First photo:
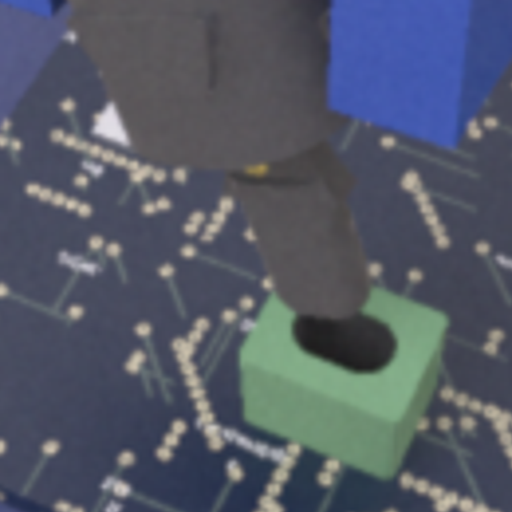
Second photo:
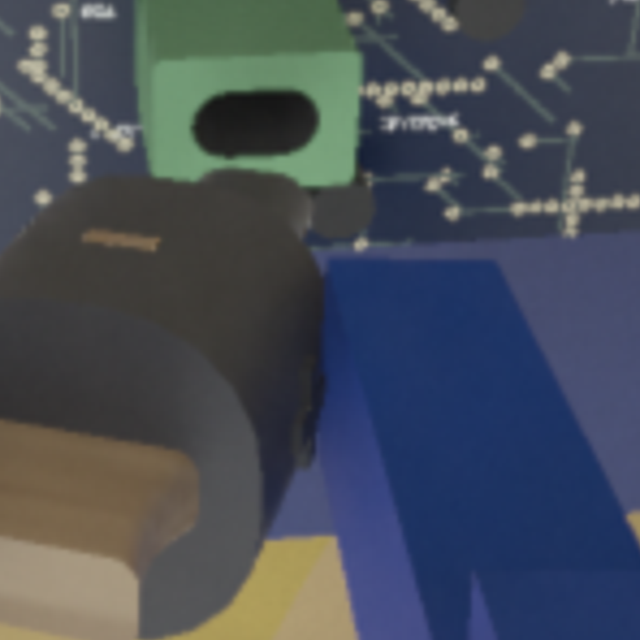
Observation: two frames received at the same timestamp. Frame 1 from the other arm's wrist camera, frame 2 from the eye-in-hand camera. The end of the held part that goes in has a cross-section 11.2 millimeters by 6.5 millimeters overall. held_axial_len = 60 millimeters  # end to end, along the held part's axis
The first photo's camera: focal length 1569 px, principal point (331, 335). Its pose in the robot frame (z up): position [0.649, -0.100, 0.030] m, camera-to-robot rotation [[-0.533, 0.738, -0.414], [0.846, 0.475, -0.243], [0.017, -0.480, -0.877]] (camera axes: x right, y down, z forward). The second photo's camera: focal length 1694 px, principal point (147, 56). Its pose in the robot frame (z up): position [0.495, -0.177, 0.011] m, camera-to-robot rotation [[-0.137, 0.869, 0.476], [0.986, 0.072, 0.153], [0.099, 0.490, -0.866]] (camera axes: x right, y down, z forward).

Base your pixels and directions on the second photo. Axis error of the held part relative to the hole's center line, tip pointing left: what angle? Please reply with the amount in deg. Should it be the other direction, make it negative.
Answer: -19
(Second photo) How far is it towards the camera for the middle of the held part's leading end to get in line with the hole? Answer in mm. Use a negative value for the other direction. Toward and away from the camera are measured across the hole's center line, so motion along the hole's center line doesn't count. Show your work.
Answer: The second photo: tip at (256, 198), hole at (255, 124)
The first photo: tip at (327, 299), hole at (344, 337)
Let g be the gap along the axis, d the offset away from the second photo's camera, and s the offset to the right in the second photo
s ≈ -1.8 mm
In the second photo it looks 6.4 mm out along the axis: 0.55 g + 0.84 d + 0.01 s = 6.4
In the first photo it looks 3.9 mm out along the axis: 0.48 g - 0.87 d - 0.1 s = 3.9
Solving: g = 9.9 mm, d = 1.2 mm
So: 1.2
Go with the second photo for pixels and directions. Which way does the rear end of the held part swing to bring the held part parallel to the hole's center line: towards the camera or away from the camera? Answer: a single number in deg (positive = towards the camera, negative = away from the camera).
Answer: -18
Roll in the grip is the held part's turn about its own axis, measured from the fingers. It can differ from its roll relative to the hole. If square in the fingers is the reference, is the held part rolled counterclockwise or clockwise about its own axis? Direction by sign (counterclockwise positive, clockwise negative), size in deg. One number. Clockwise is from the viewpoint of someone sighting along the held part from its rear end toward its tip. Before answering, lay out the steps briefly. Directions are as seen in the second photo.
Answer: Across its tip, its midline runs from (206, 191) to (307, 204)
Square in the fingers, that would run from (206, 191) to (307, 204)
So it's rolled about 0°
So: 0
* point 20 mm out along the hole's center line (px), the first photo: (349, 242)
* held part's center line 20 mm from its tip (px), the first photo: (274, 147)
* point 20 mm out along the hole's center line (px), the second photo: (292, 248)
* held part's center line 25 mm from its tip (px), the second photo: (176, 317)
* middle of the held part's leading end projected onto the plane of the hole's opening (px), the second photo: (240, 139)
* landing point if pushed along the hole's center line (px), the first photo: (326, 343)
